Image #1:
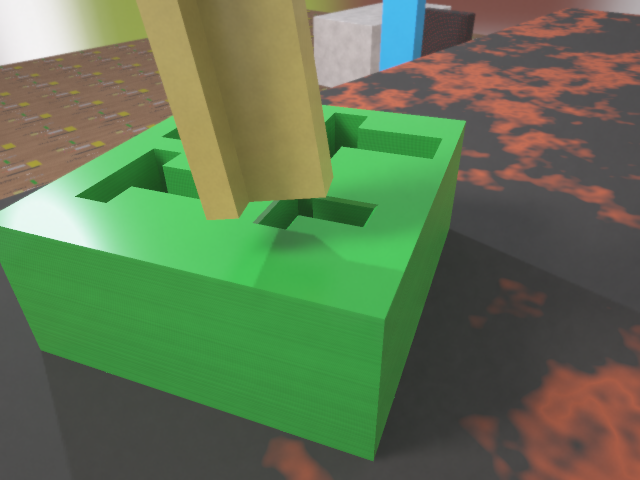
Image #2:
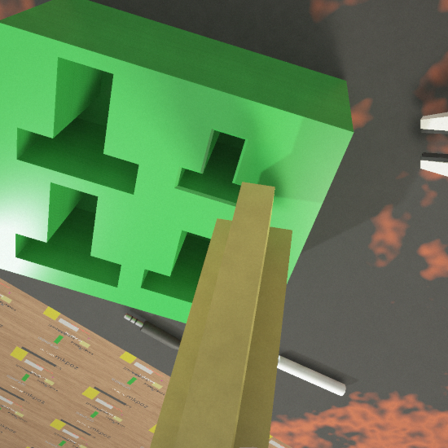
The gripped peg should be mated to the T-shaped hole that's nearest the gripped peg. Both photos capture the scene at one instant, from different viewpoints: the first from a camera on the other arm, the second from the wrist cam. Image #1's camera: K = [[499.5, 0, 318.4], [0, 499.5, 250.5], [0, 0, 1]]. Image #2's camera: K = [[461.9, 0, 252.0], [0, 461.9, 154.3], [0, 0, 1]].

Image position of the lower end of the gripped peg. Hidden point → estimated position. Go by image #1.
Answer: (276, 190)
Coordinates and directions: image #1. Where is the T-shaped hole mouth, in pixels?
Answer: (322, 206)
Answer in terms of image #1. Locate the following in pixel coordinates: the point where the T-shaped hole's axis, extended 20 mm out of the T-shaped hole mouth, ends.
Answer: (321, 145)
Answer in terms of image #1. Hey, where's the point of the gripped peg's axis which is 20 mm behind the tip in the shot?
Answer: (260, 117)
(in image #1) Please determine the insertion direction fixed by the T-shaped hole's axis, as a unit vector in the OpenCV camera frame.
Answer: [0.01, 0.82, 0.57]
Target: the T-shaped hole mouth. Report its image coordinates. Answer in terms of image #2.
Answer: (220, 168)
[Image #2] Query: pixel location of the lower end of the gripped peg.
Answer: (255, 213)
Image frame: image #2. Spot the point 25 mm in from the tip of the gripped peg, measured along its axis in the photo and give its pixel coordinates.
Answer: (244, 266)
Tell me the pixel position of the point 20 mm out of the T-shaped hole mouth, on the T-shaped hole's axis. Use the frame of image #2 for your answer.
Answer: (209, 196)
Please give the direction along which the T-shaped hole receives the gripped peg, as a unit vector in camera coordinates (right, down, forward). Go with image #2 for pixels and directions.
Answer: [0.13, -0.48, 0.87]
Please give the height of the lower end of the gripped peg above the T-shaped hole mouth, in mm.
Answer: 13
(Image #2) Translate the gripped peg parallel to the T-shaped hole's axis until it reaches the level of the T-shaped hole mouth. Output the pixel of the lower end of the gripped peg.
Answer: (259, 193)
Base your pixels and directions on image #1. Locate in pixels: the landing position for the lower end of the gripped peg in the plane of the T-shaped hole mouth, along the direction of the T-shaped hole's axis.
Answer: (279, 232)
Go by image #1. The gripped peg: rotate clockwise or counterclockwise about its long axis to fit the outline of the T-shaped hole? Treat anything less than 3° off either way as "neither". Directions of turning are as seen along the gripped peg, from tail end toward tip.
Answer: clockwise
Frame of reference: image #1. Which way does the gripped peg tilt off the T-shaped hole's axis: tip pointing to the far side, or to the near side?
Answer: near side
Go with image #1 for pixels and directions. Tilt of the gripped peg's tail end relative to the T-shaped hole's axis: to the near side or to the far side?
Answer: far side
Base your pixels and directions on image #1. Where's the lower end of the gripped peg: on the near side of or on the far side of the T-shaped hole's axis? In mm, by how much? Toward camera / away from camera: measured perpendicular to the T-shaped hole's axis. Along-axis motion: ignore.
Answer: 14 mm to the near side
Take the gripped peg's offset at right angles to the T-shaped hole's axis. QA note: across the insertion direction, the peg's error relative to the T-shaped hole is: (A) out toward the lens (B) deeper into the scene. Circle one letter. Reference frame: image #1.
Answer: A
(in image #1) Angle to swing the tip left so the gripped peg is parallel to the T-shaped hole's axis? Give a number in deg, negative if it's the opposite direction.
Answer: +8
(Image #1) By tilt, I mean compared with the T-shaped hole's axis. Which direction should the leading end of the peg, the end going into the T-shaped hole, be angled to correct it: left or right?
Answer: left
